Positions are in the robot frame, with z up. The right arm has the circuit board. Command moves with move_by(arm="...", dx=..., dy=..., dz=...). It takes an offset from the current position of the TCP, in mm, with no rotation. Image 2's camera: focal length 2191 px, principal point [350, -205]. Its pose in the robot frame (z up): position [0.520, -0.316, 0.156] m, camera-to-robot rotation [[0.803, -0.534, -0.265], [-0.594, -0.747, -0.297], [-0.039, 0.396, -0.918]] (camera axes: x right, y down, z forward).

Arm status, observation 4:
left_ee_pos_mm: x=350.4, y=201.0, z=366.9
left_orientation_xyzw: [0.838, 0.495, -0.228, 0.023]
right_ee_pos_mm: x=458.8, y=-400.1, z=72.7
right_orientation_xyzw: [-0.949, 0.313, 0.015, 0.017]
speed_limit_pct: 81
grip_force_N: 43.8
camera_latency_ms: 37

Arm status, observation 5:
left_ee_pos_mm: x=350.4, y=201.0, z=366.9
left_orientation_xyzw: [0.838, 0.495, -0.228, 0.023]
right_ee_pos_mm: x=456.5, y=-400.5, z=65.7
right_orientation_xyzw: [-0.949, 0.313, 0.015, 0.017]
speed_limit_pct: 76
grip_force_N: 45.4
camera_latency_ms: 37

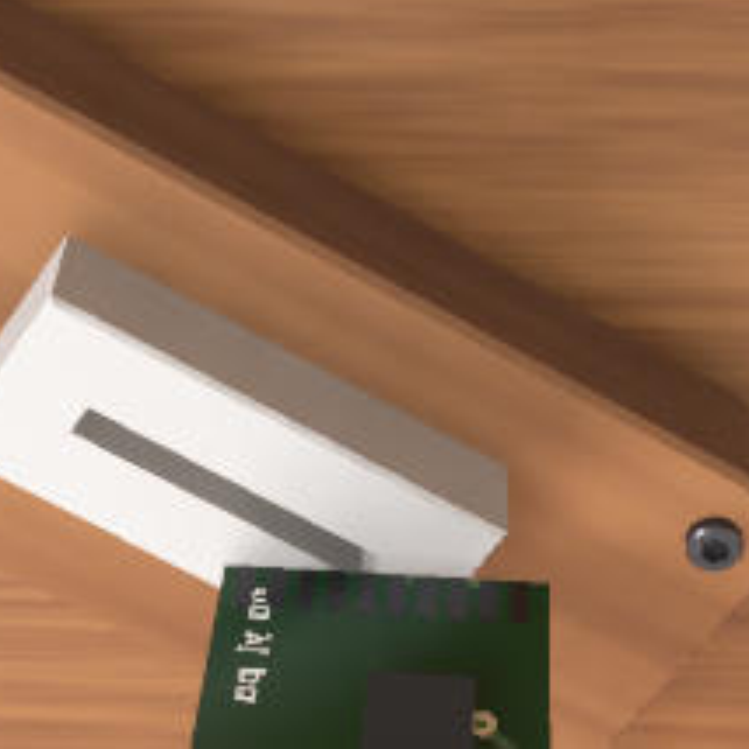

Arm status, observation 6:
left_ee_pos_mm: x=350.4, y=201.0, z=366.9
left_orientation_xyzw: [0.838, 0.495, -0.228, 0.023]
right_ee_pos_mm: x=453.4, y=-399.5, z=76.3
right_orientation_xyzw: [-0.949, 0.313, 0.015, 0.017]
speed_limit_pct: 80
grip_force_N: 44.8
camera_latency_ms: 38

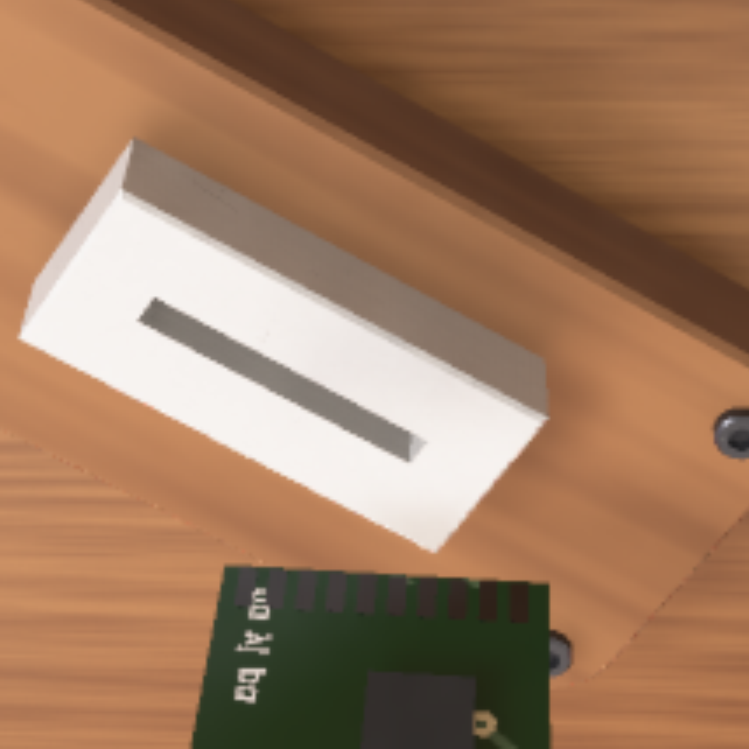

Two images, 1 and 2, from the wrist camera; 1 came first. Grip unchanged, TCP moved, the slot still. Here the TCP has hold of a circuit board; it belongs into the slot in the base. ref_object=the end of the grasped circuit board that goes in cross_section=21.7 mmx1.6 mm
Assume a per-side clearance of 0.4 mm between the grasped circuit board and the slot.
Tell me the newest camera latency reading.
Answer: 38 ms
